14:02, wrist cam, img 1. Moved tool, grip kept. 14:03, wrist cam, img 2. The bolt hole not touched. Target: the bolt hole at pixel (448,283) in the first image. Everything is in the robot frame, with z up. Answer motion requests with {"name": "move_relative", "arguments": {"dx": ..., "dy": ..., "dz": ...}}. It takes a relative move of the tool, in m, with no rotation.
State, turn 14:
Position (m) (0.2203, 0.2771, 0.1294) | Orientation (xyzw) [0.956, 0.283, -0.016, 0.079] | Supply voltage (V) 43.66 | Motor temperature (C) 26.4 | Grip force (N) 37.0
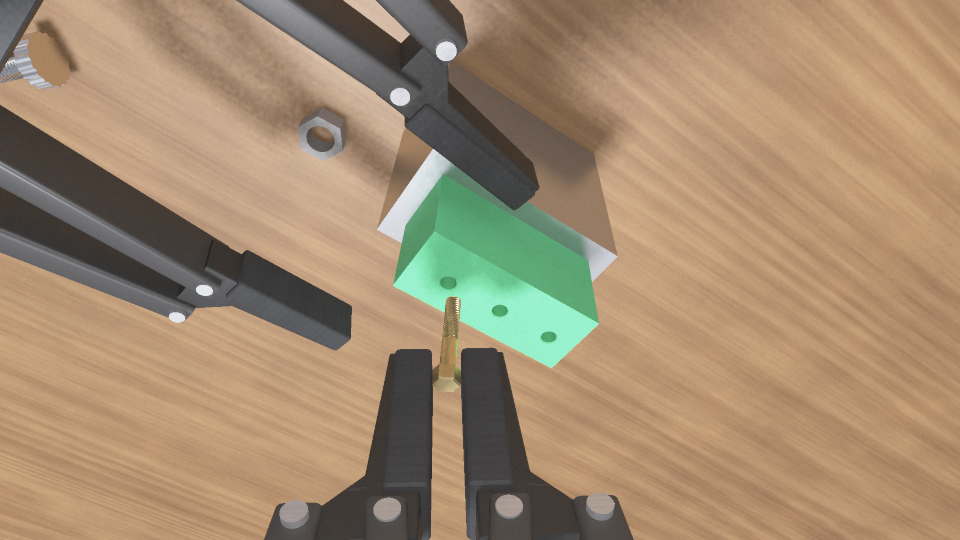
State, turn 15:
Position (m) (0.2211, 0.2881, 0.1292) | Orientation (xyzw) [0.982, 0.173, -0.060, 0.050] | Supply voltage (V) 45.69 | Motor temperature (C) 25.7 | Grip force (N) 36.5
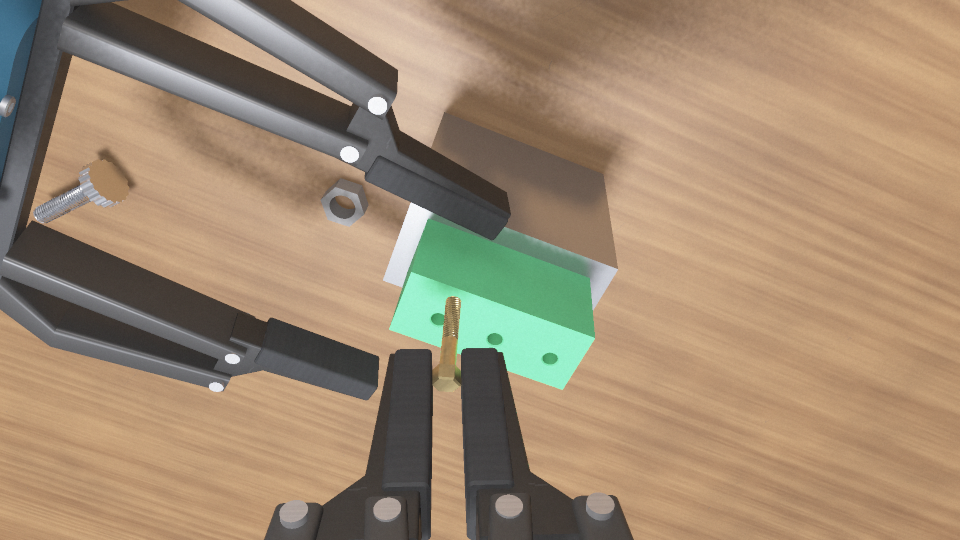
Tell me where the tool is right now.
(0.2211, 0.2881, 0.1292)
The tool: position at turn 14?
(0.2203, 0.2771, 0.1294)
